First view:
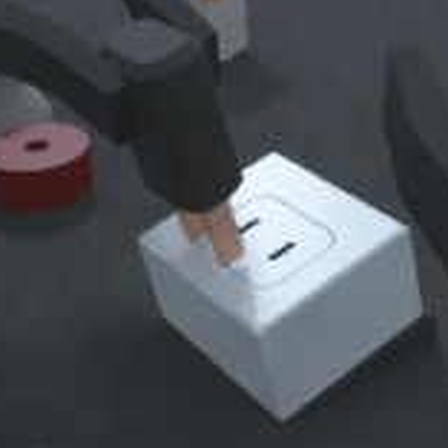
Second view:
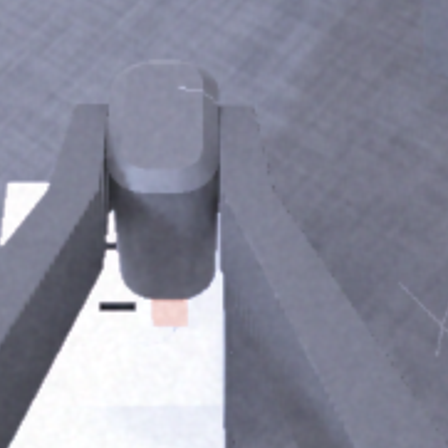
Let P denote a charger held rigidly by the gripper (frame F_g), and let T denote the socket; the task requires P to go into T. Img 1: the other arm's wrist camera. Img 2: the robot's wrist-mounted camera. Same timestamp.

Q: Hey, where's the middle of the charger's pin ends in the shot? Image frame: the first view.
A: (216, 248)

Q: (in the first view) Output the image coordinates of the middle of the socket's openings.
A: (264, 239)

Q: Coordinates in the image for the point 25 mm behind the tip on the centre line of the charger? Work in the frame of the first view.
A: (185, 156)

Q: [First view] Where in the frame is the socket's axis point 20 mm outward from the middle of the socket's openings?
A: (245, 165)

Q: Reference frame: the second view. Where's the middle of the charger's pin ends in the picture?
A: (170, 292)

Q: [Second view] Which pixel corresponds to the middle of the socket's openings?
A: (119, 275)

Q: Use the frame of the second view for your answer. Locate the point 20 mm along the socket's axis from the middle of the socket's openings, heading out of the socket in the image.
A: (108, 216)

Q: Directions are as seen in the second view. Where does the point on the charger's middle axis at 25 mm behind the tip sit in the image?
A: (167, 219)

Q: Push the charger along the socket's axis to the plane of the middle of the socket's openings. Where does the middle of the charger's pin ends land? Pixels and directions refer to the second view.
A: (171, 296)

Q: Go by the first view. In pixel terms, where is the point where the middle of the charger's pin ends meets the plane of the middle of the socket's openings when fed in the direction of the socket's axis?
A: (218, 253)

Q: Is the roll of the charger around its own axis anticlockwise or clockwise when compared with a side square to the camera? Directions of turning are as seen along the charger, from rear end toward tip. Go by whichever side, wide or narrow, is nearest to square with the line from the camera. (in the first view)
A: Anticlockwise

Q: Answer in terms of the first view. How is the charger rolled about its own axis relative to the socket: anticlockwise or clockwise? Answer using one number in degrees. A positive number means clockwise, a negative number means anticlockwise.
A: 0

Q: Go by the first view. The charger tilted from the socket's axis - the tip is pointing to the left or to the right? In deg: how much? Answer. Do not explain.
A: Right, 2°

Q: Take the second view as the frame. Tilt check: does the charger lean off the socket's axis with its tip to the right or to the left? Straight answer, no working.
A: Left

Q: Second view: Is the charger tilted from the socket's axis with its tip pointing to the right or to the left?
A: Left
